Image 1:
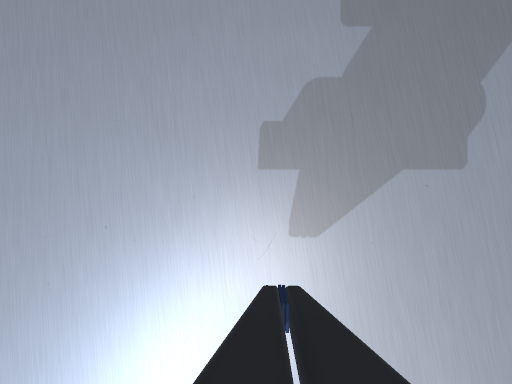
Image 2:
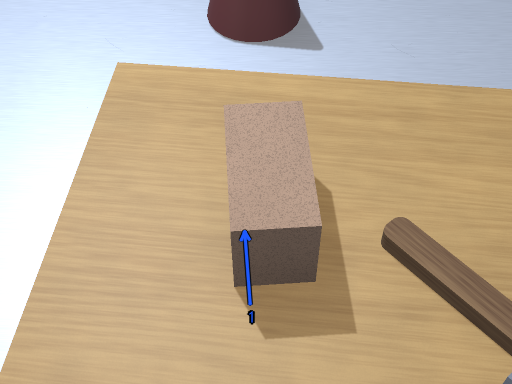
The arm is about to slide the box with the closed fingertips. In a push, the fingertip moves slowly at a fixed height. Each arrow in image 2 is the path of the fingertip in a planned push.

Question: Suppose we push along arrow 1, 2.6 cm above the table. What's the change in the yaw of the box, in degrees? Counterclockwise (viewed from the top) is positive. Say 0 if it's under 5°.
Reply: -18
